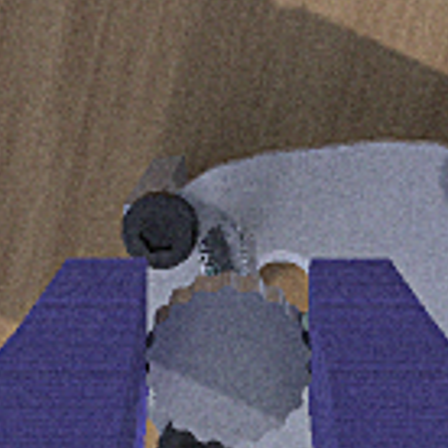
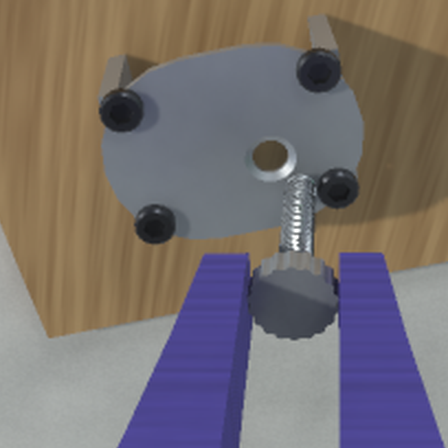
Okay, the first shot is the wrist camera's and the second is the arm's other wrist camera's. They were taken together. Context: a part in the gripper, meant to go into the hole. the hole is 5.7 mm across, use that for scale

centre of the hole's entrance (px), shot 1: [280, 294]
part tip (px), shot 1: [228, 248]
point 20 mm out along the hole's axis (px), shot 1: [254, 374]
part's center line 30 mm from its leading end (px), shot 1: [228, 366]
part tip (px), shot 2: [300, 187]
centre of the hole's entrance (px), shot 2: [270, 158]
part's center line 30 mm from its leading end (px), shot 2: [292, 304]
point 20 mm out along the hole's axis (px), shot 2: [280, 226]
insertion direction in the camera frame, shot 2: [-0.13, -0.62, 0.78]
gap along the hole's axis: 2 mm
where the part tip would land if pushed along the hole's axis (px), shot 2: [299, 182]
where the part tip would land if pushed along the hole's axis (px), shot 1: [230, 242]
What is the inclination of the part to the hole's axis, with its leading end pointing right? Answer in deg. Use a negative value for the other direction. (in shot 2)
7
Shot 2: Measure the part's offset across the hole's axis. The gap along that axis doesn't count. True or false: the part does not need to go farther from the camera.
True
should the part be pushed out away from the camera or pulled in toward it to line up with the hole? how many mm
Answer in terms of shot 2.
pulled in toward the camera, 5 mm
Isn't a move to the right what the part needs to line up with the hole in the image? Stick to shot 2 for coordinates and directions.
No
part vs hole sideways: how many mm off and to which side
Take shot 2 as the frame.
4 mm, right
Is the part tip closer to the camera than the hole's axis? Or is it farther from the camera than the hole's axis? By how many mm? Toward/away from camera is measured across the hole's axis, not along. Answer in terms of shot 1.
closer, 3 mm
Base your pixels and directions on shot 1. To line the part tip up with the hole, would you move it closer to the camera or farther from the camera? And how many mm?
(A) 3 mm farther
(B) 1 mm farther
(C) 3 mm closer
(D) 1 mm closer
A
